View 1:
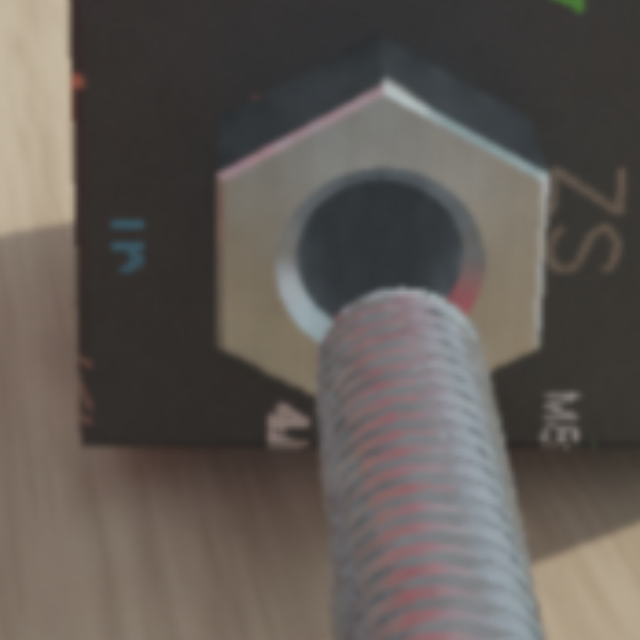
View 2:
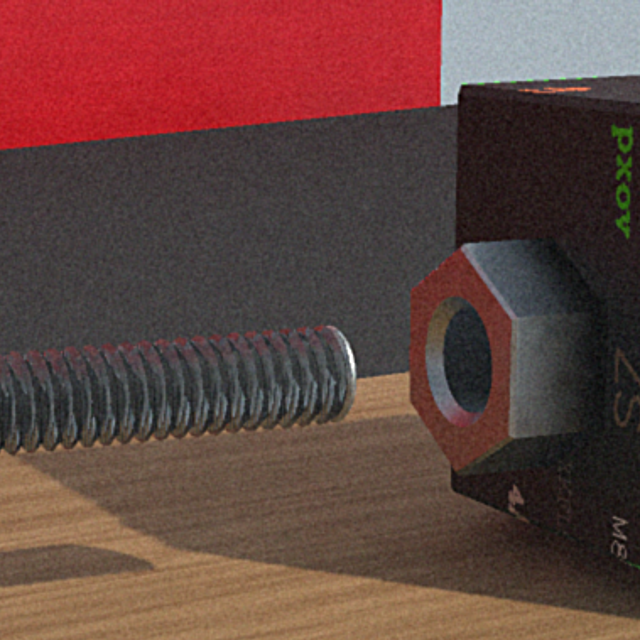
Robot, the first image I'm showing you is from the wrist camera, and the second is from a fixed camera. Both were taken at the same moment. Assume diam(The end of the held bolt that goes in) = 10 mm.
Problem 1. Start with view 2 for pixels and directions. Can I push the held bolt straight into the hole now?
Yes. It's lined up and straight, so slide it straight in.
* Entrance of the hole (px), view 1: [380, 265]
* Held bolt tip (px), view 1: [399, 362]
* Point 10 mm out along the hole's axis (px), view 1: [389, 332]
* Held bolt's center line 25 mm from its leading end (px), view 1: [431, 588]
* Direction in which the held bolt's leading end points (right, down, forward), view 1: [0.00, -0.39, 0.92]
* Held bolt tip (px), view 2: [335, 373]
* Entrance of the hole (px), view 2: [458, 361]
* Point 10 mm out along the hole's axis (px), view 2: [370, 369]
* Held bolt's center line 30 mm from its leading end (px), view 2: [53, 399]
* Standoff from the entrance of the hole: 14.1 mm
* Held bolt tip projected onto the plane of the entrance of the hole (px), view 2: [459, 362]
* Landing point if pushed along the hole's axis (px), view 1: [385, 265]
